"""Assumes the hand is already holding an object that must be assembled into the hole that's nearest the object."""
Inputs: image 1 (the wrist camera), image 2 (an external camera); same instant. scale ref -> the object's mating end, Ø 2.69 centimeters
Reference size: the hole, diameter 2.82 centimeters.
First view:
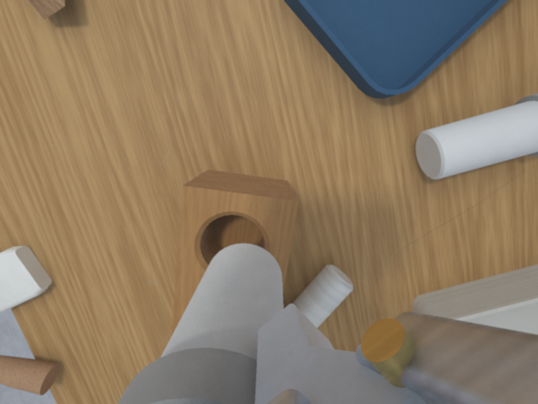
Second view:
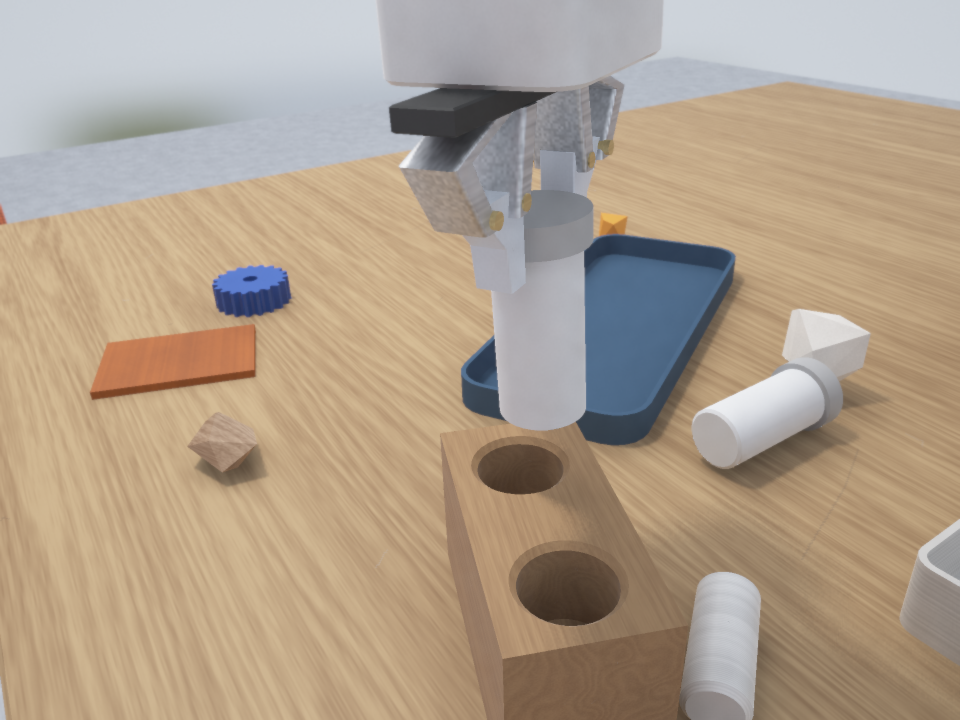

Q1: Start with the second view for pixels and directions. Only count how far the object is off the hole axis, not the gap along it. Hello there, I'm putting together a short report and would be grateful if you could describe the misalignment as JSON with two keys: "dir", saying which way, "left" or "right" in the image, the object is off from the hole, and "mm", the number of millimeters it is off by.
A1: {"dir": "right", "mm": 7.2}
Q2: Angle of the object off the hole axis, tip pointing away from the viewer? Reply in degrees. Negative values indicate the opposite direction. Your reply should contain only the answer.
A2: 0
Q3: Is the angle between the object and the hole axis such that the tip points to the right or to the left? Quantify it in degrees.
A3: 2° right
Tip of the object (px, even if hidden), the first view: (244, 277)
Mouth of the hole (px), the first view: (232, 247)
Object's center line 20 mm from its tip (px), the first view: (237, 309)
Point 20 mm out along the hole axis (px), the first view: (226, 268)
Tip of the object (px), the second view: (542, 408)
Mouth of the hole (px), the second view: (520, 463)
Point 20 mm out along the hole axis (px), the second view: (519, 411)
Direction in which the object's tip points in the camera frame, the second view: [0.07, 0.87, 0.48]
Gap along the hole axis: 21.3 mm
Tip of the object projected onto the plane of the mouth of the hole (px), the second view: (542, 464)
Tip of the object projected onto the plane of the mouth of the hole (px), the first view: (247, 254)
